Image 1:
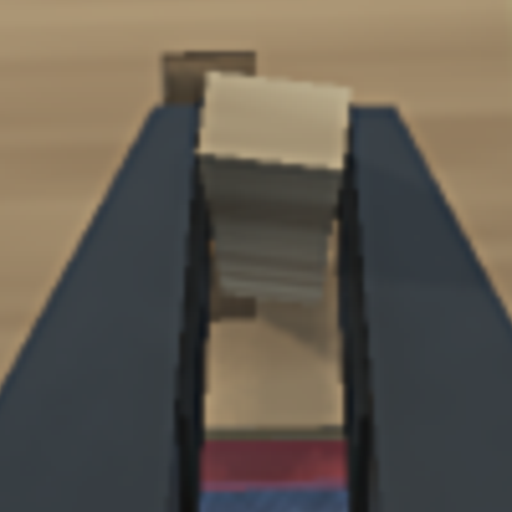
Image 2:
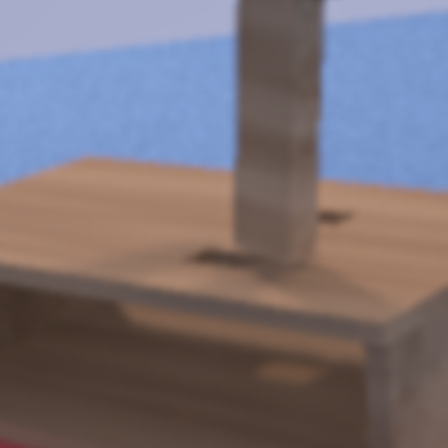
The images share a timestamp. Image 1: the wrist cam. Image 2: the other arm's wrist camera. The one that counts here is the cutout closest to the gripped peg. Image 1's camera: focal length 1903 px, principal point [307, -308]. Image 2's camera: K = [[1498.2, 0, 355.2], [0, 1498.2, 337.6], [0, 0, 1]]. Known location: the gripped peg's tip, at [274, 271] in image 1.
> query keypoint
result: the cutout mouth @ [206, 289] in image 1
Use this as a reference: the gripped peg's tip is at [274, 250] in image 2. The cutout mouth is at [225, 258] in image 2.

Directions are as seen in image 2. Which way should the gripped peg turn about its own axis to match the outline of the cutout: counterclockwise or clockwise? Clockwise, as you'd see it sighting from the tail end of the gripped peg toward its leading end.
counterclockwise
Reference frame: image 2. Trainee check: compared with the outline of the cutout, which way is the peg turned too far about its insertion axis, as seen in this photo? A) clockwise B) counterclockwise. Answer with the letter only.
A
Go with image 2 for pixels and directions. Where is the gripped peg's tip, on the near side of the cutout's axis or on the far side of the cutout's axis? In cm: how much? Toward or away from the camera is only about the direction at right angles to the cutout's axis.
0.30 cm to the near side
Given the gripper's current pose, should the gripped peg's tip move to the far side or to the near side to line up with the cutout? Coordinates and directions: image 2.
far side
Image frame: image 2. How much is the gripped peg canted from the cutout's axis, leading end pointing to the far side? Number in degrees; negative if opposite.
4
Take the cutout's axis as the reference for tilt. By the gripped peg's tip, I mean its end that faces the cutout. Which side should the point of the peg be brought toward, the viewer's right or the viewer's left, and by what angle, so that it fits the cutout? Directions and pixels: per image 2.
The viewer's right, 6°
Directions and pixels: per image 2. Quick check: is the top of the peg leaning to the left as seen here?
No.
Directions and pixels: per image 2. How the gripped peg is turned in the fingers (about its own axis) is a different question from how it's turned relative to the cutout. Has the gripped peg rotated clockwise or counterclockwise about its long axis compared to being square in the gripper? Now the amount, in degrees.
6° clockwise
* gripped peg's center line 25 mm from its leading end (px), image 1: [274, 225]
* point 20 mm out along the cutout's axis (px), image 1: [168, 261]
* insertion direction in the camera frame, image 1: [0.11, 0.40, 0.91]
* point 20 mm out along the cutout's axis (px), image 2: [208, 90]
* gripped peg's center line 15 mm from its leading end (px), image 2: [277, 124]
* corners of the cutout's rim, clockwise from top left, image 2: [180, 260], [209, 247], [270, 256], [242, 269]
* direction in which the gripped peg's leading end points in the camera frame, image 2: [-0.05, 0.92, 0.40]
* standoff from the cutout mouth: 0.14 cm
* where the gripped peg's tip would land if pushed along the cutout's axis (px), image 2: [275, 261]
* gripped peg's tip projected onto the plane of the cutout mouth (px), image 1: [276, 273]
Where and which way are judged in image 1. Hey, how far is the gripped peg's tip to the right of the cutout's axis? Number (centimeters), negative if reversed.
0.64
